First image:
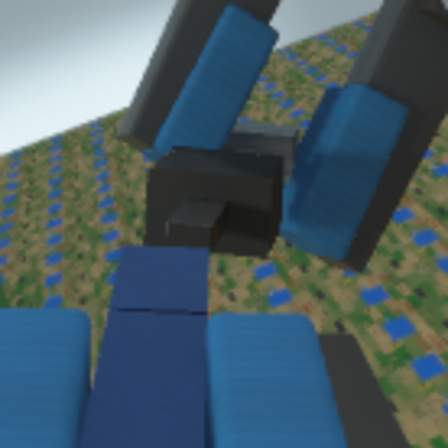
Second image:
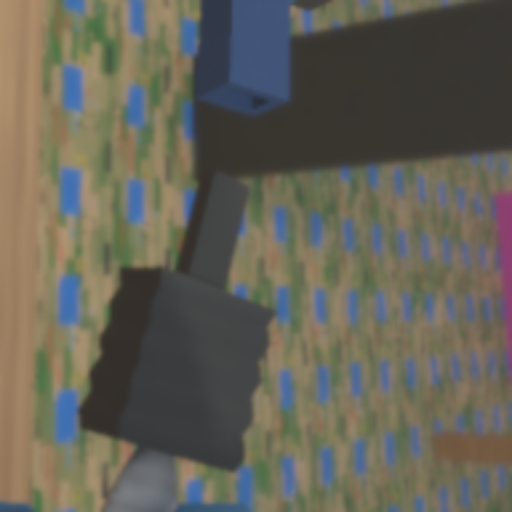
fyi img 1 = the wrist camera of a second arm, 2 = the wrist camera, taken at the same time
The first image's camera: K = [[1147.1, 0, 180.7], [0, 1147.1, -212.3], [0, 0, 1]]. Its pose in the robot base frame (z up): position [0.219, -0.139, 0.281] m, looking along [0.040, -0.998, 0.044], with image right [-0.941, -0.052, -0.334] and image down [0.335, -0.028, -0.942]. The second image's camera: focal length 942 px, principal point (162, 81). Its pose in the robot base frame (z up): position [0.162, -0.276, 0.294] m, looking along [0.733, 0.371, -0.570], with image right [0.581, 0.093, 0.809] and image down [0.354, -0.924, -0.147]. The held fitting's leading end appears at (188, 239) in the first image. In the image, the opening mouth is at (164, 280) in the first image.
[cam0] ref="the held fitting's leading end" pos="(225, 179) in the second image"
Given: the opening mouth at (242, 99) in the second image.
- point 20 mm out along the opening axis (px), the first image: (174, 198)
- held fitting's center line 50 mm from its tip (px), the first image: (253, 147)
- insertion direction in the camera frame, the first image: [-0.03, 0.00, -1.00]
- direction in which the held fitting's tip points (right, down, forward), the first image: [-0.19, -0.13, -0.97]
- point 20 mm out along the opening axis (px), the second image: (235, 294)
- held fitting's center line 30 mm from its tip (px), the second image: (143, 501)
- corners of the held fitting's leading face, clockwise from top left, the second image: (199, 172), (215, 169), (251, 186), (235, 188)
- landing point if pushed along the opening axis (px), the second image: (228, 95)
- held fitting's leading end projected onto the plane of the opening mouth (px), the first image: (185, 279)
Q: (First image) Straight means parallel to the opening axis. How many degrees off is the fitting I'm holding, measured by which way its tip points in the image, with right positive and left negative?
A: -9.5°
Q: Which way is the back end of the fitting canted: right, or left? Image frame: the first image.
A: It's canted right.
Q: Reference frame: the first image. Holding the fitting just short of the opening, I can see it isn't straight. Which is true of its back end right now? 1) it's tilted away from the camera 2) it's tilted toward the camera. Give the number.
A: 1
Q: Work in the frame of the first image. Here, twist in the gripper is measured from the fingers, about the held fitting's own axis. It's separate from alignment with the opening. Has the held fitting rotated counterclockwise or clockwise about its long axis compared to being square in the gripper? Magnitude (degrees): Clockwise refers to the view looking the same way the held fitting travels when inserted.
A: clockwise, 28.6 degrees
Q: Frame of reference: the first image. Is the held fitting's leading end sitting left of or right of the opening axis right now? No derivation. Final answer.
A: right
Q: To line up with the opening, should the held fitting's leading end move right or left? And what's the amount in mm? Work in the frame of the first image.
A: left, 1.8 mm
